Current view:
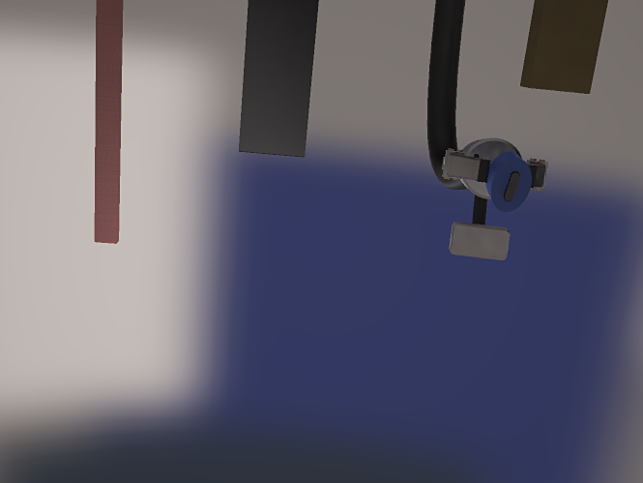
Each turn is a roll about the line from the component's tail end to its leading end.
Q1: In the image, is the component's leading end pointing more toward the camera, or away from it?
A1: toward

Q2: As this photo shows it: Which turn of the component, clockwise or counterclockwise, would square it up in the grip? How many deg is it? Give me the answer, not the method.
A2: 9° counterclockwise

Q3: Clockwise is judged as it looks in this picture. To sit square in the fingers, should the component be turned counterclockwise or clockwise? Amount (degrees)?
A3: 9° counterclockwise

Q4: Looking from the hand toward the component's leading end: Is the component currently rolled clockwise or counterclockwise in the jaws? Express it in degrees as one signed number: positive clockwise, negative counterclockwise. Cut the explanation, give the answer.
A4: -9
